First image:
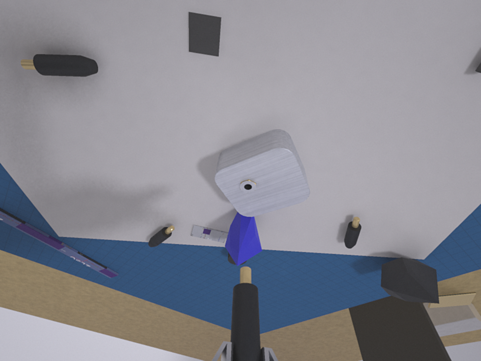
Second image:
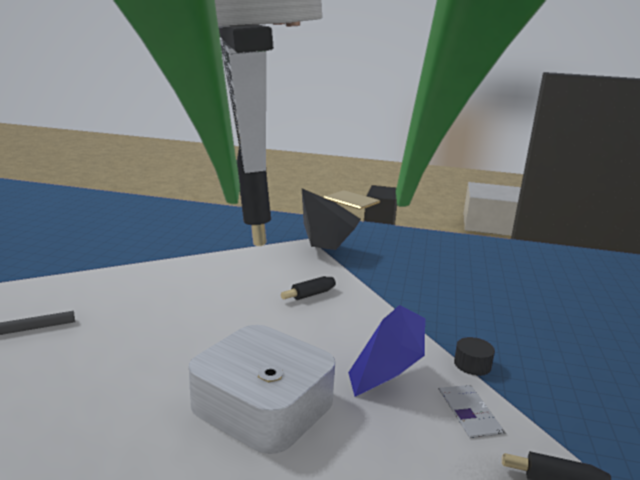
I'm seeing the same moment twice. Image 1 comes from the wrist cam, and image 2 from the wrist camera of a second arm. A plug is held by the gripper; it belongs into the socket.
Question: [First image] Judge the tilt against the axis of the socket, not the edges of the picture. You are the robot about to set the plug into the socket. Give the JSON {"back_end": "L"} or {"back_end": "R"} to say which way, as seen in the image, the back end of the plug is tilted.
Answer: {"back_end": "R"}
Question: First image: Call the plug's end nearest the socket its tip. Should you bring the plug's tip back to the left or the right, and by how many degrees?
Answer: The right, 2°
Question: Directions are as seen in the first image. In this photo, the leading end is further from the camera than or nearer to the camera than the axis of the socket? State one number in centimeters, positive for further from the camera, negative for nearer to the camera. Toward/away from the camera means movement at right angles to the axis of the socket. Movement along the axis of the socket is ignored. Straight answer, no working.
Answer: -0.54
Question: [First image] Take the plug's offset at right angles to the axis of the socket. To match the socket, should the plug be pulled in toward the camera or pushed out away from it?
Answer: Pushed out
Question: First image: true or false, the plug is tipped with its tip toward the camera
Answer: false
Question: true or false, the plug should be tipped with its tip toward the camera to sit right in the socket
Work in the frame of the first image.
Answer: true
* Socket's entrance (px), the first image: (248, 186)
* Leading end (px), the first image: (245, 268)
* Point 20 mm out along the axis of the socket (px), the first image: (247, 207)
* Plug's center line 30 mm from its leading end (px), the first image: (245, 336)
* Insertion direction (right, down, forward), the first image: [0.05, -0.66, 0.75]
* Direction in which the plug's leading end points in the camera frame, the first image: [0.02, -0.58, 0.82]
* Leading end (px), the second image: (260, 244)
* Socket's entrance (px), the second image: (270, 372)
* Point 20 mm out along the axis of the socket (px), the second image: (271, 335)
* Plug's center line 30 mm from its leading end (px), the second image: (252, 175)
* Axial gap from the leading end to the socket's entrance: 6.52 cm
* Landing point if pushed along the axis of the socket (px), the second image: (259, 374)
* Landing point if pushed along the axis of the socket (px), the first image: (248, 181)
